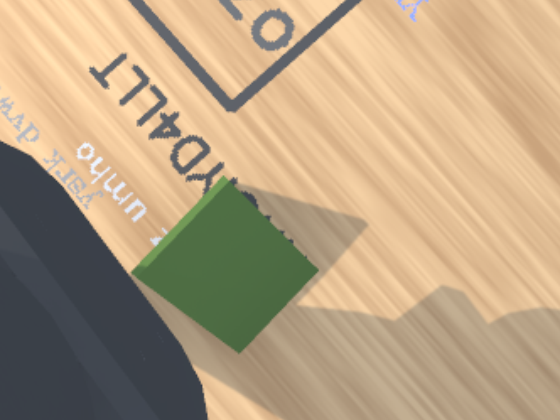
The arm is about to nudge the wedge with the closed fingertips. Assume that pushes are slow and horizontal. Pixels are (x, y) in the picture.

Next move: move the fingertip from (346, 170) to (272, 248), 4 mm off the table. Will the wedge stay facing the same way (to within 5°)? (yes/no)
no
